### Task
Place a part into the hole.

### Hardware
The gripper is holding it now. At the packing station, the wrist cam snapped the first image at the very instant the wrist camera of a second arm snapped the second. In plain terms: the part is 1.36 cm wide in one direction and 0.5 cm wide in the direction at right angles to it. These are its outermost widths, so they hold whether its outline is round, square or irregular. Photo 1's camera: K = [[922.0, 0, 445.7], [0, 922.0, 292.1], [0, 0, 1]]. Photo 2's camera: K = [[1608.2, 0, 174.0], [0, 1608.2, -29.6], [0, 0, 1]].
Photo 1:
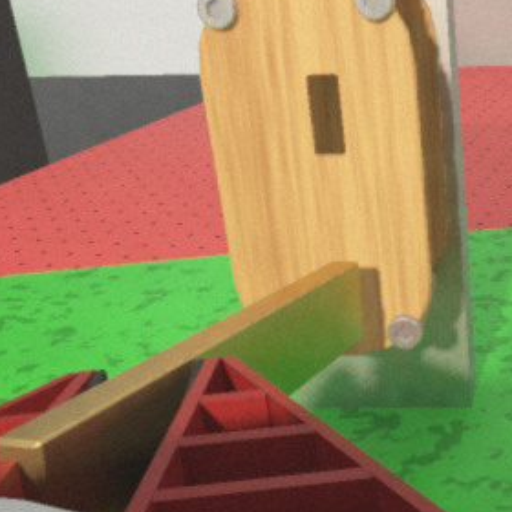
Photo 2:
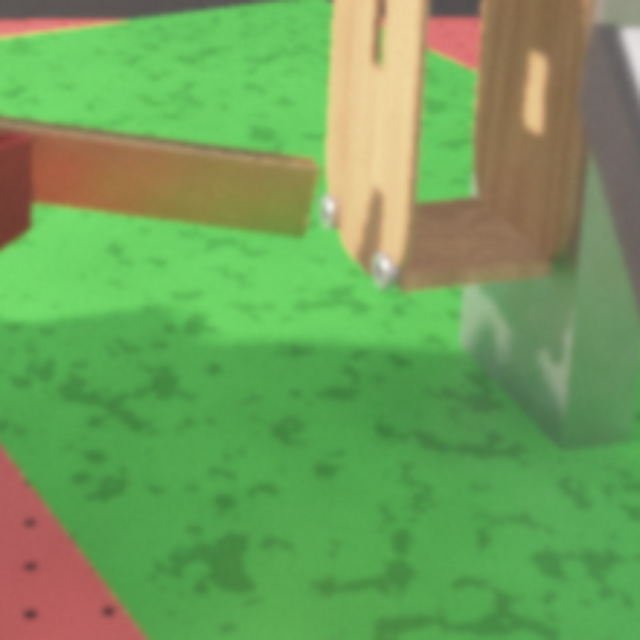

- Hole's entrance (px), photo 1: (326, 115)
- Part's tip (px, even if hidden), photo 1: (348, 299)
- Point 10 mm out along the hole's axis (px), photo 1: (312, 129)
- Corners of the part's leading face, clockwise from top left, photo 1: (335, 263), (356, 263), (361, 335), (339, 334)
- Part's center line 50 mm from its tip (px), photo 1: (191, 401)
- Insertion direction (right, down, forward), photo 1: [0.10, -0.39, 0.91]
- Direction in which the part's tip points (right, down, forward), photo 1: [0.28, -0.24, 0.93]
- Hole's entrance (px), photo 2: (378, 31)
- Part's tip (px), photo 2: (310, 198)
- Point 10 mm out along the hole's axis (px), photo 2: (325, 34)
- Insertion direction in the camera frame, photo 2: [0.96, -0.05, 0.27]
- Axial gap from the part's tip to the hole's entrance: 12.6 mm
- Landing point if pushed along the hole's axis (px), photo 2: (377, 192)
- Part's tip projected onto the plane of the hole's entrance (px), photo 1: (361, 272)
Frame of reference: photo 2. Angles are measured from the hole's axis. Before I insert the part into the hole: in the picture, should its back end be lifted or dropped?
Dropped
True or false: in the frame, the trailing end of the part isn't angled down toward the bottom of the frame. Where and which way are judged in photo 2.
True
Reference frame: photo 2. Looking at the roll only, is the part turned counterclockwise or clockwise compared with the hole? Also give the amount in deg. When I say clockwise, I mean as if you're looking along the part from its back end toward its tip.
0°
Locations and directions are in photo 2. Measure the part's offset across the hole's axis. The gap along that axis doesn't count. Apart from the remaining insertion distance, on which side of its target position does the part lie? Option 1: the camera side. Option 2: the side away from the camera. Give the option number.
2
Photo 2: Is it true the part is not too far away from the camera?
No
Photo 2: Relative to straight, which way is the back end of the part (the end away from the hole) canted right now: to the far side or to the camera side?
Far side
